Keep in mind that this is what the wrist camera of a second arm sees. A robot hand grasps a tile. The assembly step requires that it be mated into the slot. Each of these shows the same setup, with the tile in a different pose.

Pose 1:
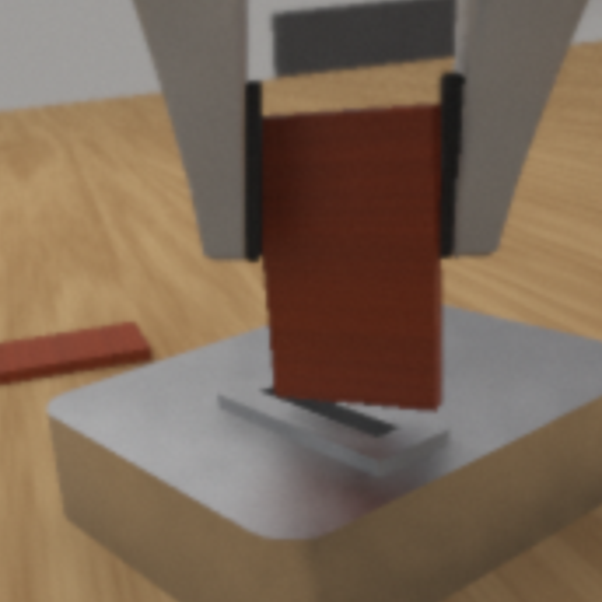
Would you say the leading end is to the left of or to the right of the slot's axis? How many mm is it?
4.5 mm right

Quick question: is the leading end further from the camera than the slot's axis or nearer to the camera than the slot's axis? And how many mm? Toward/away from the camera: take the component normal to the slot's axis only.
4.5 mm nearer

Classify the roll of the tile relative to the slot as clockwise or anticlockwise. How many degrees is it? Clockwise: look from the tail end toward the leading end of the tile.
24.0° anticlockwise
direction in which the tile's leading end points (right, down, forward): [0.13, 0.90, 0.41]
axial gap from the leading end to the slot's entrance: 3.2 mm

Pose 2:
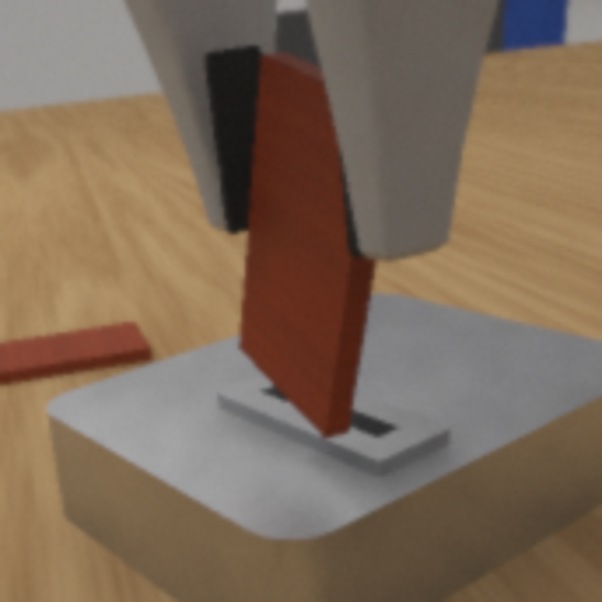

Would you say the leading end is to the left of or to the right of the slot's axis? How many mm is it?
5.0 mm left

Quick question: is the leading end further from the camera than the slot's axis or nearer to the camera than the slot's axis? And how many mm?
14.9 mm nearer

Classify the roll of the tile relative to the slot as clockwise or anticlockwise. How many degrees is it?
13.1° clockwise
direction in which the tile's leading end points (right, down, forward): [-0.03, 0.83, 0.56]
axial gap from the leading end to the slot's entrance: 9.6 mm

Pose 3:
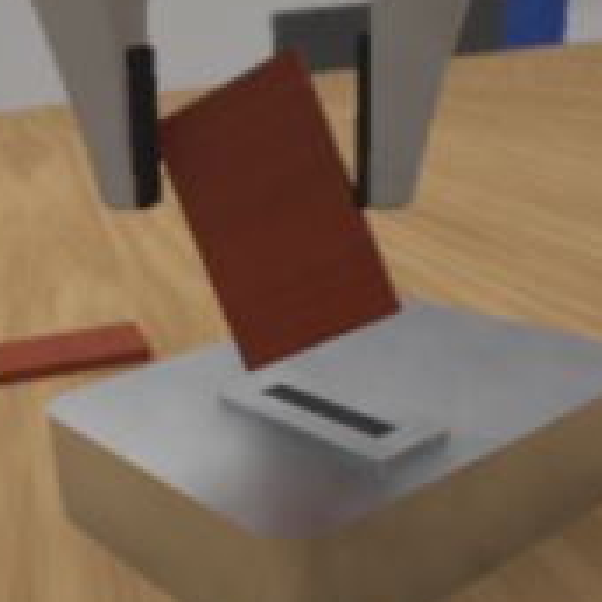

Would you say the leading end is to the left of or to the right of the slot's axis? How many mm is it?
0.0 mm

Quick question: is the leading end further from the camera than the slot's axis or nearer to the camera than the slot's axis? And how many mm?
0.0 mm

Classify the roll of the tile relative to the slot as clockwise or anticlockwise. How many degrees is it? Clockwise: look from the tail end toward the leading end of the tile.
36.5° anticlockwise
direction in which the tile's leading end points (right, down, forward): [0.37, 0.93, 0.02]
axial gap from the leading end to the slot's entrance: 10.6 mm

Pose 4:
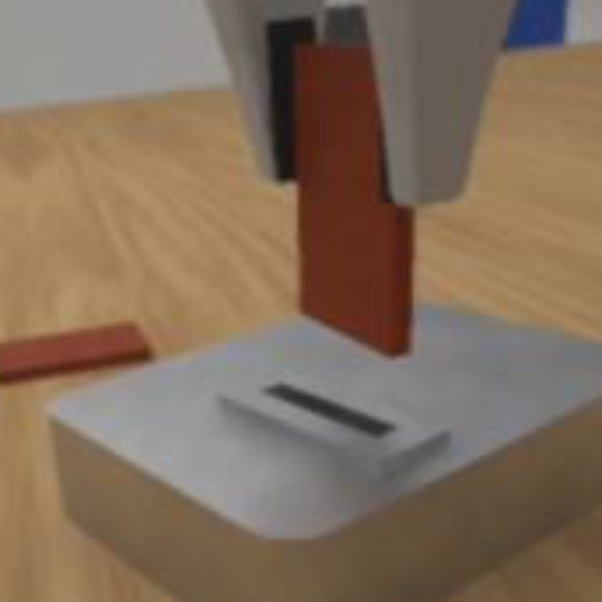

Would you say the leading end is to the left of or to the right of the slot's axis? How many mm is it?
4.2 mm right

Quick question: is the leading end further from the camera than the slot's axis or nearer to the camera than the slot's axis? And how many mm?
3.9 mm further

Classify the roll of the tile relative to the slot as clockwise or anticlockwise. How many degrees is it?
11.6° clockwise
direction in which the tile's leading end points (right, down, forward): [0.08, 0.90, 0.43]
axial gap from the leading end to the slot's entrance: 10.6 mm

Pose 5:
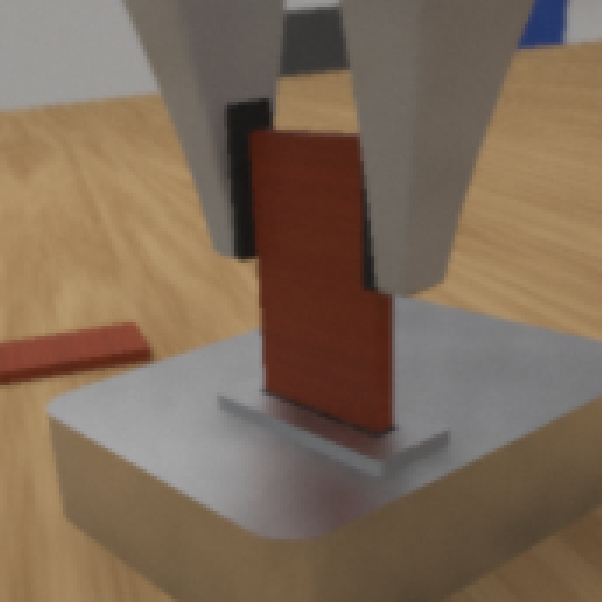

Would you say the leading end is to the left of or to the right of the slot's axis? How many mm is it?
0.0 mm

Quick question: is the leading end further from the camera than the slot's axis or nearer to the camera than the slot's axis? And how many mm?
0.0 mm

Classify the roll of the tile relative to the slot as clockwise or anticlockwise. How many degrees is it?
0.0°
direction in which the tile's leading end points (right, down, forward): [0.10, 0.91, 0.41]
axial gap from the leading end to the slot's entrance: 0.2 mm

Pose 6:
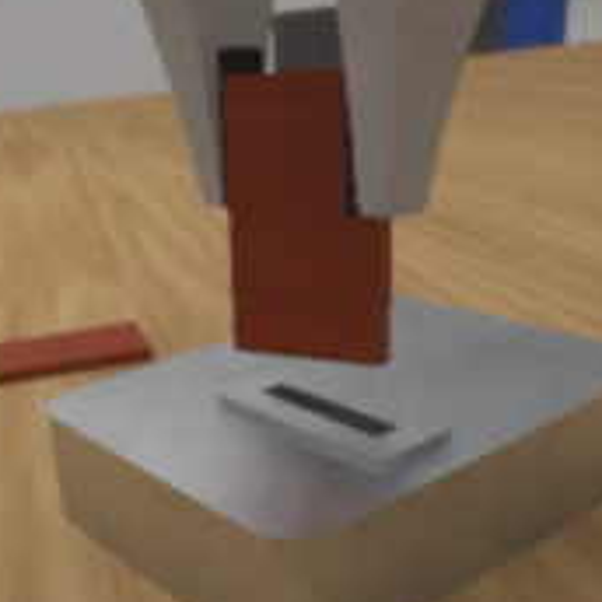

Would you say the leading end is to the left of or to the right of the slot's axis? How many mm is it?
2.2 mm left

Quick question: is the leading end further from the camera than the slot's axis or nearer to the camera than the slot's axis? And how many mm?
1.2 mm further

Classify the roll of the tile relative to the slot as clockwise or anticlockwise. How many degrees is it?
19.4° anticlockwise
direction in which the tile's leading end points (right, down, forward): [0.06, 0.95, 0.32]
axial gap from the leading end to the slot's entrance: 8.2 mm

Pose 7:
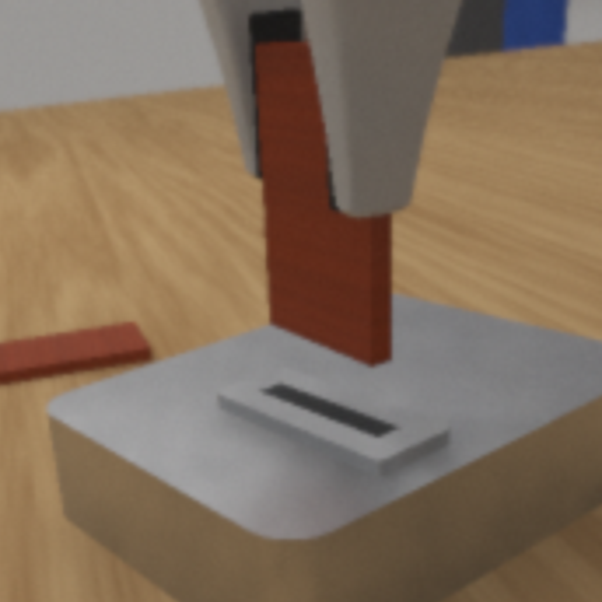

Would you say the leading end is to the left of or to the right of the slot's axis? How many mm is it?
0.4 mm right

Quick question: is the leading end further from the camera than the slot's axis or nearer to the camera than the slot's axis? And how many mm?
2.7 mm nearer

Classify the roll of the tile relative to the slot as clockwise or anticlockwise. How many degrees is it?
7.3° clockwise
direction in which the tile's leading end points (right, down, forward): [0.09, 0.91, 0.41]
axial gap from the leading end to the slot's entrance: 11.6 mm

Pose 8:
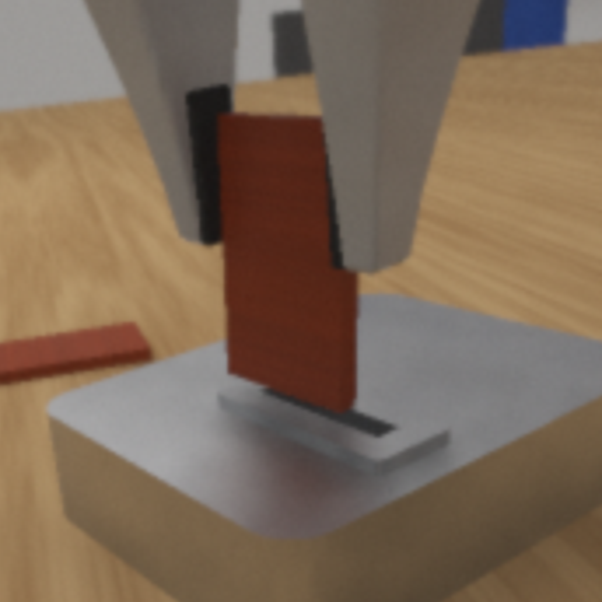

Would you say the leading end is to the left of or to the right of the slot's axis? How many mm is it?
5.6 mm left

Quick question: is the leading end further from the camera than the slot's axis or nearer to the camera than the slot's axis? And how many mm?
2.1 mm further

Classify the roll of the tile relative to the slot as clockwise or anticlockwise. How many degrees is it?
3.0° anticlockwise
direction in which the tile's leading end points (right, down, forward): [0.06, 0.92, 0.39]
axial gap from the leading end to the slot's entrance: 2.5 mm
